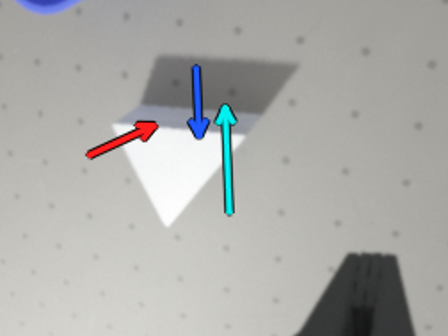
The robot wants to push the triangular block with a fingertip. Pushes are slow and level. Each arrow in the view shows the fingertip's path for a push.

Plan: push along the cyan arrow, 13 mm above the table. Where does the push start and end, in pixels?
From [229, 212] to [225, 108]

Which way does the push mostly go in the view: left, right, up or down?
up

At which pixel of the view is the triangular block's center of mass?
[183, 152]

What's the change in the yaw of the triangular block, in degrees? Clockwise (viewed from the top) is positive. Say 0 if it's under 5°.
-32
